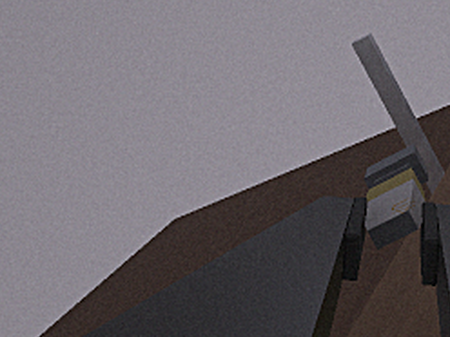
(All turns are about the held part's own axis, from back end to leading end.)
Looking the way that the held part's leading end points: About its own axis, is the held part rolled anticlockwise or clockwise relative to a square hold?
Anticlockwise

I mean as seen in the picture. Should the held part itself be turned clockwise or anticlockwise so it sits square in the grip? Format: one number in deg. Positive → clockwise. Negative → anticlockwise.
31.7

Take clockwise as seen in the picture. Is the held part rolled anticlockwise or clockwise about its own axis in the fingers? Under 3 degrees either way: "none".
Anticlockwise

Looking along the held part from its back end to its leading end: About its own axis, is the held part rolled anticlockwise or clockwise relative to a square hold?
Anticlockwise
